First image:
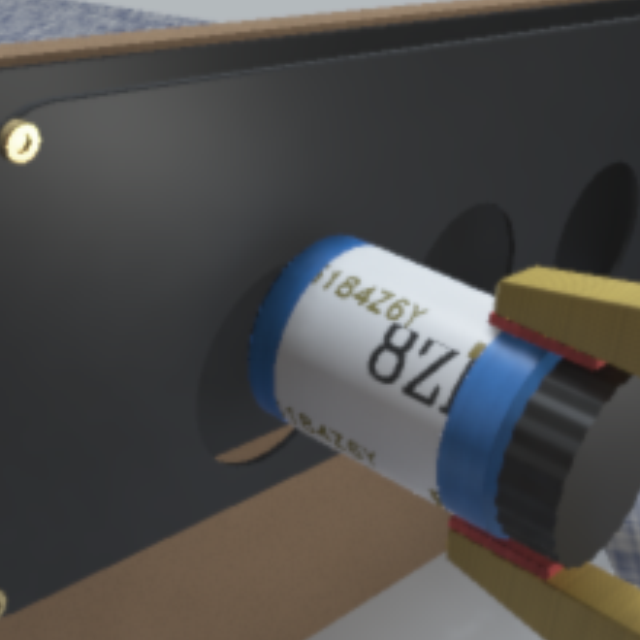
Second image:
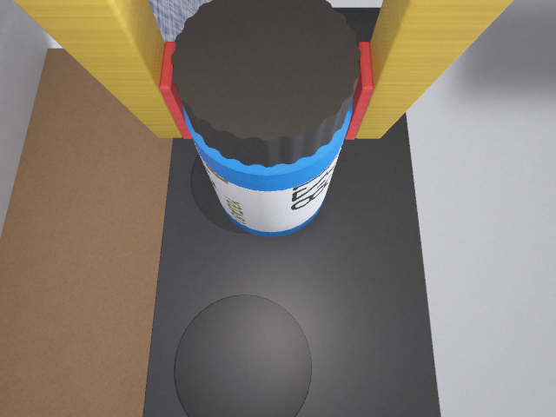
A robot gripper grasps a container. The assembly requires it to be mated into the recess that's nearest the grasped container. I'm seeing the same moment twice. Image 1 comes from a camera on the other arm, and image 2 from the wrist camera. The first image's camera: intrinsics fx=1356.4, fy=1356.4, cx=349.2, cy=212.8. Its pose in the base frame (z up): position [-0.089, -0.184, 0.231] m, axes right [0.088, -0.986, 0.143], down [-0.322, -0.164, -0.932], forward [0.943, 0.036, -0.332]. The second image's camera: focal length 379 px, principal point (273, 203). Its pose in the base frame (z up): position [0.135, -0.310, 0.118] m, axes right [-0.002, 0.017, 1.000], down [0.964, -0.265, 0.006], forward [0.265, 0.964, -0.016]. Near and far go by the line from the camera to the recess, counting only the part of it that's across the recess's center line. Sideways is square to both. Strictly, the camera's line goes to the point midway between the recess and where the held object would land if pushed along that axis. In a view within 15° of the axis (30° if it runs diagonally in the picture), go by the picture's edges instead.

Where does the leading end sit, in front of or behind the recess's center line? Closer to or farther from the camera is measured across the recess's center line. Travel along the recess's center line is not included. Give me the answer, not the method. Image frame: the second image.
in front

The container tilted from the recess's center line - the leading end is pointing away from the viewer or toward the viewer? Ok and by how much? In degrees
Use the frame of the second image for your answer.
0.0 degrees

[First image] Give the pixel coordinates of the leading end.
(308, 323)

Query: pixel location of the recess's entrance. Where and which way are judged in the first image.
(276, 363)

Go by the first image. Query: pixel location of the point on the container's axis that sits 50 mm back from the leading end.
(509, 420)

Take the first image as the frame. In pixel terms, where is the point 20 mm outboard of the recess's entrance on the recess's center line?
(350, 401)

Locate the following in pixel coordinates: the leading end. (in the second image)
(271, 186)

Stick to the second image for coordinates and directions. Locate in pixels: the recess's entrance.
(249, 176)

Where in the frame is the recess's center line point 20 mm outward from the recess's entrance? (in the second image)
(244, 154)

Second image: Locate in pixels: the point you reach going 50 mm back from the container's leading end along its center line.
(268, 115)

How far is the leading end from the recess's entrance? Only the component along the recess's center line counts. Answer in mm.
3 mm

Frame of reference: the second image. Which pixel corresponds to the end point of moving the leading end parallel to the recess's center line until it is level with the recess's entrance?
(272, 189)

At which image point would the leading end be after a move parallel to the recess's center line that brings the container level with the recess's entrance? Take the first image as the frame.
(298, 318)

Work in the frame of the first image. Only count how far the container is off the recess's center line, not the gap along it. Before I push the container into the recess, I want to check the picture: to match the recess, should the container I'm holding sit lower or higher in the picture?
lower

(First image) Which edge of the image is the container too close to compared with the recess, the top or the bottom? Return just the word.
top
